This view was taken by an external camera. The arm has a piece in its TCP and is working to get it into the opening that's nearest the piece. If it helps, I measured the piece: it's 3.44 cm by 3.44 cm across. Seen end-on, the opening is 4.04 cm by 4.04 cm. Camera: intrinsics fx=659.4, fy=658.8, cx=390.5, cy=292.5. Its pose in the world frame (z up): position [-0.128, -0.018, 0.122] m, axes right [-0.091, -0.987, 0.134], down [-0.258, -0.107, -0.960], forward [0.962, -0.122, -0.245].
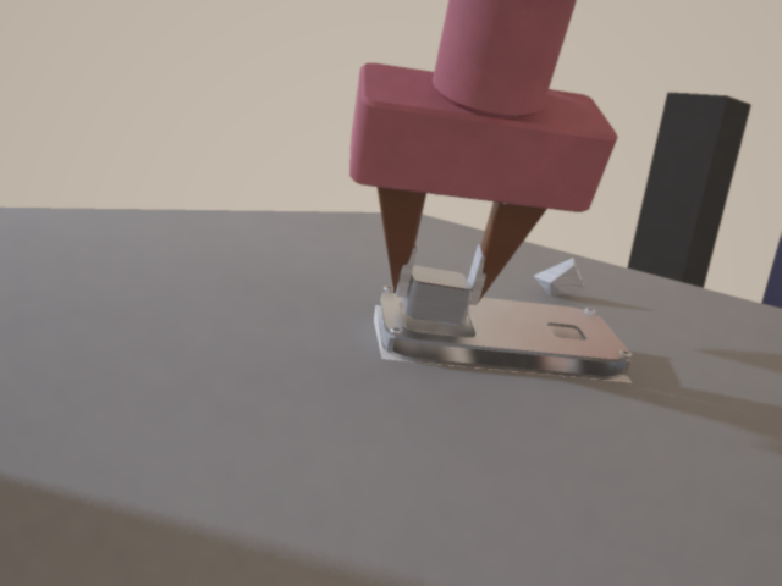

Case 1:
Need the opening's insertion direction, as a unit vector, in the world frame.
[0.15, 0.00, -0.99]
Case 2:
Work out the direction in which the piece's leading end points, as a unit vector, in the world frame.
[0.05, 0.05, -1.00]
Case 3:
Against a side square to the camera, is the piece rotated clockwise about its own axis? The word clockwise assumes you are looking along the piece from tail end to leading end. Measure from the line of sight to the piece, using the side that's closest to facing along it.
no
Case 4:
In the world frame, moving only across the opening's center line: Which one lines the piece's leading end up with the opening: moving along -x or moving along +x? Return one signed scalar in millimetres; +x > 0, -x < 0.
0.9
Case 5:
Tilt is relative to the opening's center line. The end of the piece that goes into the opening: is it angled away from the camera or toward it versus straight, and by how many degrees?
Toward the camera, 6°
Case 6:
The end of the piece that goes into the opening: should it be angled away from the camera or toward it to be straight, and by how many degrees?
Away from the camera, 6°
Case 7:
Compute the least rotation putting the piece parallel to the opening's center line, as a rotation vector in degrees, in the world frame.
[-3, -6, 0]
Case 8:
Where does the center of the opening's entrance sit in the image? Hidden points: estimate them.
(438, 317)
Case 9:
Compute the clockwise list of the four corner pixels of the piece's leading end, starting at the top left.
(401, 298), (454, 306), (464, 326), (407, 317)
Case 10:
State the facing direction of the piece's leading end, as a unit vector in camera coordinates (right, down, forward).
[-0.18, 0.94, 0.29]
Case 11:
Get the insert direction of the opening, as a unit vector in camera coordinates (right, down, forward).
[-0.15, 0.91, 0.39]
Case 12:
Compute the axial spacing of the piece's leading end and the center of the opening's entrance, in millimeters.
3.6
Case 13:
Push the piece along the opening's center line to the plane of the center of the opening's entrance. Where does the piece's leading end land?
(430, 317)
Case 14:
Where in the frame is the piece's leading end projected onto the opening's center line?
(439, 312)
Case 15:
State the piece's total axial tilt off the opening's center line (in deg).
6
